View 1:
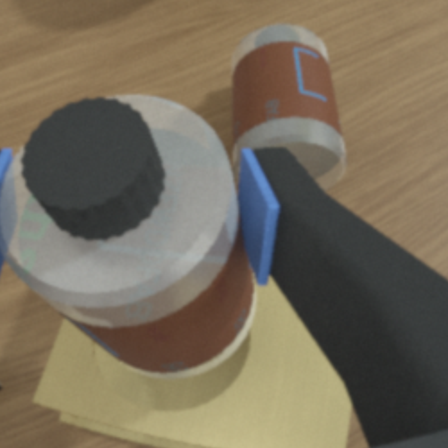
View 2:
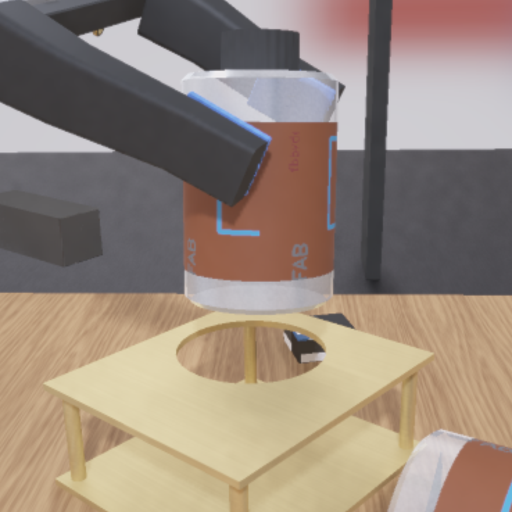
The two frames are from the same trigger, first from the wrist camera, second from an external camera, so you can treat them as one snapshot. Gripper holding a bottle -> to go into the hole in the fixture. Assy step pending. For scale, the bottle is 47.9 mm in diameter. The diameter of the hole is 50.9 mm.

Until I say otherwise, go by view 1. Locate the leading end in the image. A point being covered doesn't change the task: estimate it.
(174, 302)
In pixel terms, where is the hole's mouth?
(171, 336)
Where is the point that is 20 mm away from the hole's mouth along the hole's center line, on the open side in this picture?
(166, 316)
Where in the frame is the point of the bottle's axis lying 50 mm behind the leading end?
(130, 230)
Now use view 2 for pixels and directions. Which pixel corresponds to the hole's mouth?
(251, 349)
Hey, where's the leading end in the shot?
(258, 298)
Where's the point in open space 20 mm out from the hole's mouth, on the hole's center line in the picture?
(249, 294)
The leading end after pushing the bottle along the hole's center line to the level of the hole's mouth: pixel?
(259, 354)
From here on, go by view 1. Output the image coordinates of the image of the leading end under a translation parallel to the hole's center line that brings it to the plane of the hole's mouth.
(178, 324)
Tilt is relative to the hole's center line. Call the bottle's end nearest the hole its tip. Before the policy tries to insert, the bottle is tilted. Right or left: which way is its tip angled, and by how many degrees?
Right, 8 degrees
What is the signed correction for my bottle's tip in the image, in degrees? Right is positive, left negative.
-8°
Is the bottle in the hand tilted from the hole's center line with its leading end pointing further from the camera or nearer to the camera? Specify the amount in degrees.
Further, 1°
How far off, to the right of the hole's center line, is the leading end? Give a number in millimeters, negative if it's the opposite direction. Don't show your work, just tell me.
3.1
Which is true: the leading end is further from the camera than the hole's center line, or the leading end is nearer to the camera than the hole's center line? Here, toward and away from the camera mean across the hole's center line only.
Further
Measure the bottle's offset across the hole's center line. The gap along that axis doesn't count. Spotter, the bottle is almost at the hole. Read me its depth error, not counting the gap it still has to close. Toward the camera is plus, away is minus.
-4.0 mm
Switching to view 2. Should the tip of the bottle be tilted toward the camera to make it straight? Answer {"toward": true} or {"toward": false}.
{"toward": false}
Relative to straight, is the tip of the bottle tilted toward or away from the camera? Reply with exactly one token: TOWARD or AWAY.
TOWARD
